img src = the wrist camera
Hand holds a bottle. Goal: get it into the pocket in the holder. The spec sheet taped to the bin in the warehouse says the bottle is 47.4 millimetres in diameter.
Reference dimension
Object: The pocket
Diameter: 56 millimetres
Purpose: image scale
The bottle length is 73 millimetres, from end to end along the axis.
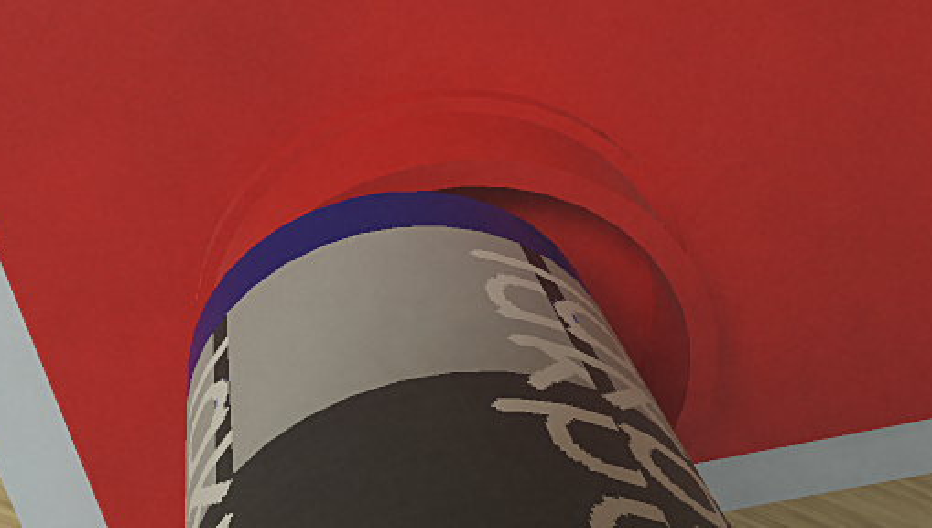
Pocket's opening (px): [460, 388]
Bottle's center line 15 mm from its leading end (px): [414, 452]
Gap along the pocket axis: 3 mm
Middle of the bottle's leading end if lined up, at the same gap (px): [465, 405]
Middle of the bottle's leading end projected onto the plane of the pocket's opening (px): [386, 341]
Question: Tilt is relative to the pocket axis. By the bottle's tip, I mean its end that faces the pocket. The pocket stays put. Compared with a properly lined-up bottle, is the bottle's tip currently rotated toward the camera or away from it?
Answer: The tip is rotated 3° toward the camera.
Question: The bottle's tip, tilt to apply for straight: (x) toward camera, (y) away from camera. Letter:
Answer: y
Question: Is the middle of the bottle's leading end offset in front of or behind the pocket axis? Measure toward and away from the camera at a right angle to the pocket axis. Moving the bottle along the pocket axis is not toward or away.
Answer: In front
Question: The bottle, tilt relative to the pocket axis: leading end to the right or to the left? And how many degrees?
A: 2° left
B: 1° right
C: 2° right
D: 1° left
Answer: A
